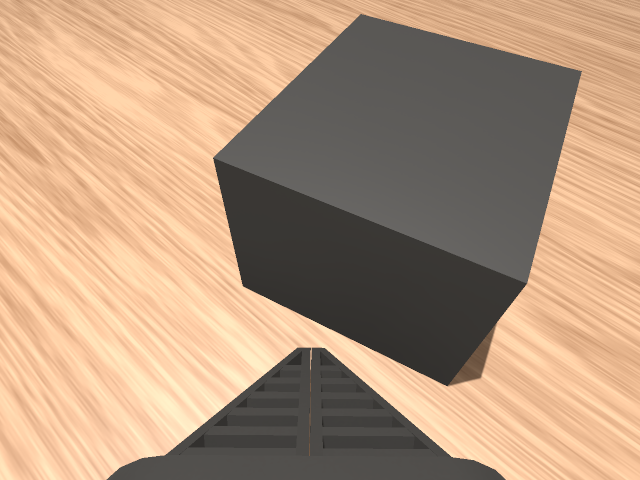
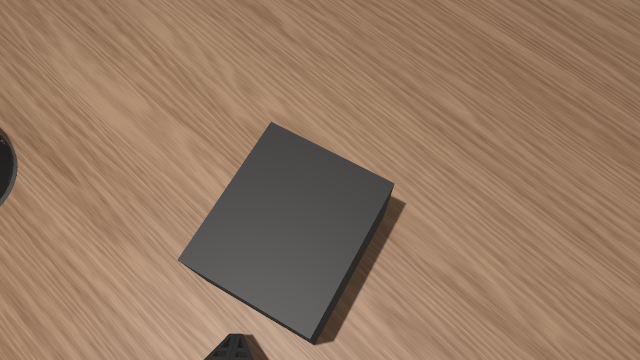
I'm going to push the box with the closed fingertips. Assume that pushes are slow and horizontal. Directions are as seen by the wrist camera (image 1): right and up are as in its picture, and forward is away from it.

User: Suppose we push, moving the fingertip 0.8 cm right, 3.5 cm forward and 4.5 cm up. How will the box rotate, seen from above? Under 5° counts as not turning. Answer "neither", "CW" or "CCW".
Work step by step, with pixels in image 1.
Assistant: The push goes from (310, 366) to (332, 228).
In image 1, it goes mostly up.
The center of mass is at (400, 186). Projected to the push's height, it's at (393, 217).
The push's line passes left of the center of mass.
Pushing up, left of the center of mass, turns it clockwise.
Answer: CW

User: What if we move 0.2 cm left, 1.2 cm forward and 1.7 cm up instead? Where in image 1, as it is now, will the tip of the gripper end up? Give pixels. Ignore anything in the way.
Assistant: (305, 307)

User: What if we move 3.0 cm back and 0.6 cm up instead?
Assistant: (308, 380)

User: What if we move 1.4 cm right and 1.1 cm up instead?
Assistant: (355, 332)
